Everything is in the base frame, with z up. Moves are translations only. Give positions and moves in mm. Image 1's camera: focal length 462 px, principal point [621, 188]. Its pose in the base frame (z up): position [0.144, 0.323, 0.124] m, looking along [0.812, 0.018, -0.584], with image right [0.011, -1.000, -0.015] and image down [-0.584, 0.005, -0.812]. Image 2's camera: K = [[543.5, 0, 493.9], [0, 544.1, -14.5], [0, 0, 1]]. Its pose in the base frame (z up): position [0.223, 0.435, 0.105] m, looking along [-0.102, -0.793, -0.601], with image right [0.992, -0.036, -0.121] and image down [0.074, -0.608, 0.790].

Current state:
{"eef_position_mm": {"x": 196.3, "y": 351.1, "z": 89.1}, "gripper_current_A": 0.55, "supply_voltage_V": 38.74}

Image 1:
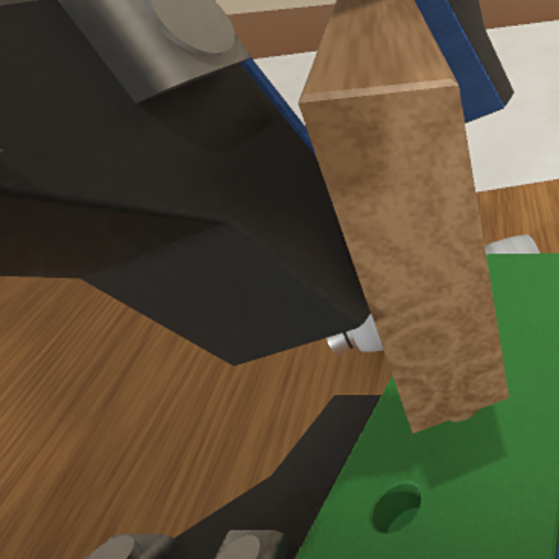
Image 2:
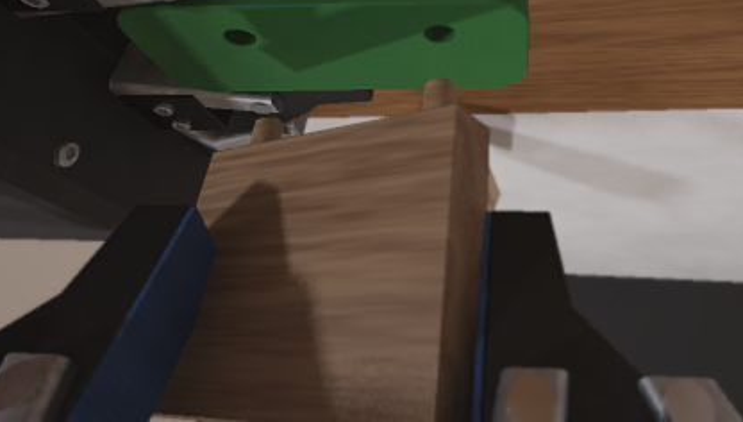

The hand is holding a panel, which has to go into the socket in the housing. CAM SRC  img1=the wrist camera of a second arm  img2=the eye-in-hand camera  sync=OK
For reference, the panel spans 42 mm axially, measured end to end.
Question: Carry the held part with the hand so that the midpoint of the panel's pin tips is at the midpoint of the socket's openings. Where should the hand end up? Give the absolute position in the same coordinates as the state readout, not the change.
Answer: {"x": 191.3, "y": 352.0, "z": 77.1}
